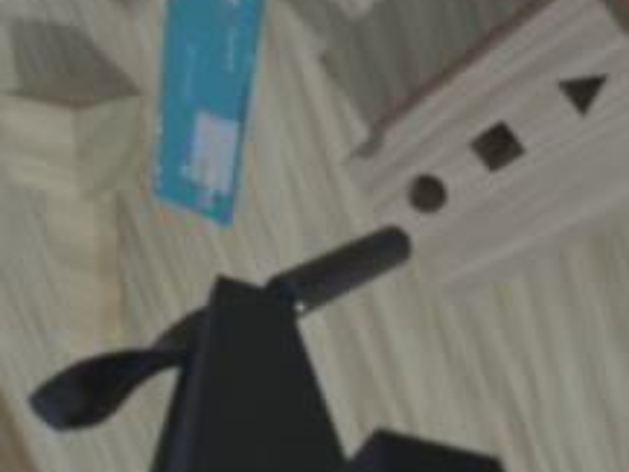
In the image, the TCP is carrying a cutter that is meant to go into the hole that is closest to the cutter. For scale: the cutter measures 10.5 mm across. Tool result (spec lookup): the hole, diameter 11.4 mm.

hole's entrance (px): (425, 194)
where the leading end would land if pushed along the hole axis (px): (428, 196)
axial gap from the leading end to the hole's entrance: 30 mm
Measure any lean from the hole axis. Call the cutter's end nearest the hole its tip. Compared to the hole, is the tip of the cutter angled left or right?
Right.
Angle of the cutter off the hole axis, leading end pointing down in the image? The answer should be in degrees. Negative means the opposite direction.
8
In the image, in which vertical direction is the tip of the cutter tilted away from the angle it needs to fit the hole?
Down
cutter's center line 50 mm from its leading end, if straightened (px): (316, 360)
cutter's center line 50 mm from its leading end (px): (262, 308)
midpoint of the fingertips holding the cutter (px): (234, 314)
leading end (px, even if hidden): (395, 244)
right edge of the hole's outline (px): (446, 198)
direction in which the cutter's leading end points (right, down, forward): [0.68, -0.29, 0.67]
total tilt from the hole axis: 17 degrees
